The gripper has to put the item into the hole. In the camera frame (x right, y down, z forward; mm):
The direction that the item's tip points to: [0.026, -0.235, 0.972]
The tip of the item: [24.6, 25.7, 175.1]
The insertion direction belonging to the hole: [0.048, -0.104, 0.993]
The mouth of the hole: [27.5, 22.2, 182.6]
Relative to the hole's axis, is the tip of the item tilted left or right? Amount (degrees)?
1° left
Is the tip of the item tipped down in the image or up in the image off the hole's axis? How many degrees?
8° up
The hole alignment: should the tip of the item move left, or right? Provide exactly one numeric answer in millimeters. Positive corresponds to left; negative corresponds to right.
-2.5
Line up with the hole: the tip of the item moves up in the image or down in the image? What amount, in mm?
2.7 mm up
